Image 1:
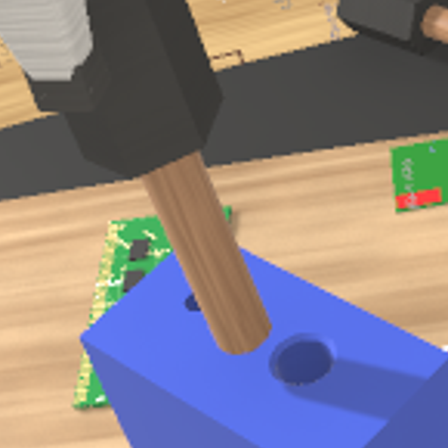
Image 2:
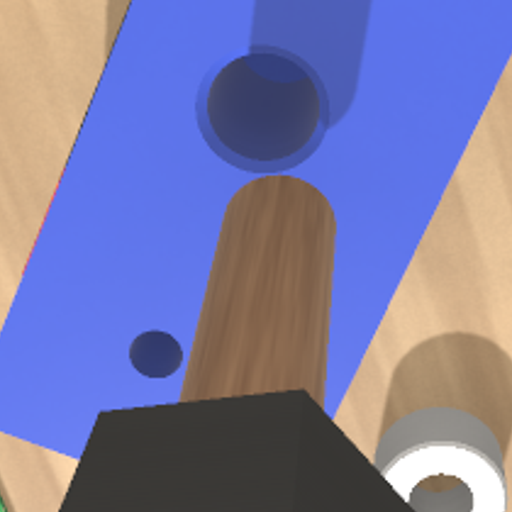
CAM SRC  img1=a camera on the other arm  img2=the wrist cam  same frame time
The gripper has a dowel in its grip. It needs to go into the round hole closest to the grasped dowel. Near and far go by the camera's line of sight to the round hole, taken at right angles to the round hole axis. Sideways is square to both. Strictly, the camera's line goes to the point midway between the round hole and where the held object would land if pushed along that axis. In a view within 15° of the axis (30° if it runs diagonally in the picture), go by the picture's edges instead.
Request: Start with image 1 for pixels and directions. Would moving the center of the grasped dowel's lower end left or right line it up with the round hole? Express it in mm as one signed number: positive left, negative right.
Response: -9.3
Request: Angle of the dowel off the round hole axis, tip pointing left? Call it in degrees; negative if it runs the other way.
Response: -4
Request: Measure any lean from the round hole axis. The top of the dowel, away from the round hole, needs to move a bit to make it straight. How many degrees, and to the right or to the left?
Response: 4° to the right
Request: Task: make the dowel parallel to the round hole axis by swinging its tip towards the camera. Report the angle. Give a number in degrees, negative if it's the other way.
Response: -2
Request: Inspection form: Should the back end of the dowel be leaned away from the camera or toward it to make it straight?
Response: The back end should be leaned 2° toward the camera.
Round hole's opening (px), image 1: (302, 358)
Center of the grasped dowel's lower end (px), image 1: (246, 338)
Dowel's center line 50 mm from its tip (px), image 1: (161, 144)
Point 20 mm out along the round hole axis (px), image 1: (280, 288)
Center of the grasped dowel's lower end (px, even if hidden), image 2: (280, 219)
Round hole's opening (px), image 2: (262, 110)
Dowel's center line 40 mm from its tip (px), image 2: (247, 433)
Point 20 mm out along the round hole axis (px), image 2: (246, 169)
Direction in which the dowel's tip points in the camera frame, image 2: [-0.06, -0.41, 0.91]
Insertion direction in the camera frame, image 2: [-0.06, -0.34, 0.94]
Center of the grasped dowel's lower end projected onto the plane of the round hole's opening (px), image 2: (285, 197)
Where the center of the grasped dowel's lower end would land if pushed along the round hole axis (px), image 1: (255, 361)
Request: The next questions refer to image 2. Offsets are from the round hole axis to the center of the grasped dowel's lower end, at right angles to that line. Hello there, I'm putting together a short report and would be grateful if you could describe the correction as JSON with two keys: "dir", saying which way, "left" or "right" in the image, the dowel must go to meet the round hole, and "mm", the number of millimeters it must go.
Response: {"dir": "left", "mm": 4.4}
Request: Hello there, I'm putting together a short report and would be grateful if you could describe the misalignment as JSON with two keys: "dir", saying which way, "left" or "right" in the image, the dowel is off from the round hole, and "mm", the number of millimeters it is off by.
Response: {"dir": "right", "mm": 4.4}
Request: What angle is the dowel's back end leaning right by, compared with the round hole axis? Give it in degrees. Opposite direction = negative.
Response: 1
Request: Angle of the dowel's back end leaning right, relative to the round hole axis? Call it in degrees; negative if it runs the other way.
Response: 1
